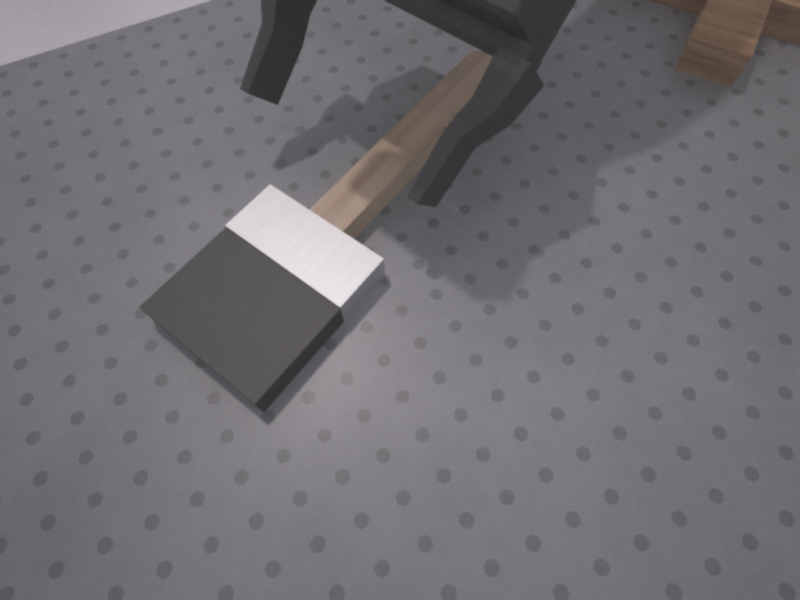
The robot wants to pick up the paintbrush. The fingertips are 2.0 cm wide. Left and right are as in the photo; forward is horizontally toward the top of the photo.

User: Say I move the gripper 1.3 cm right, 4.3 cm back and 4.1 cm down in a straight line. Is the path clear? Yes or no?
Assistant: No
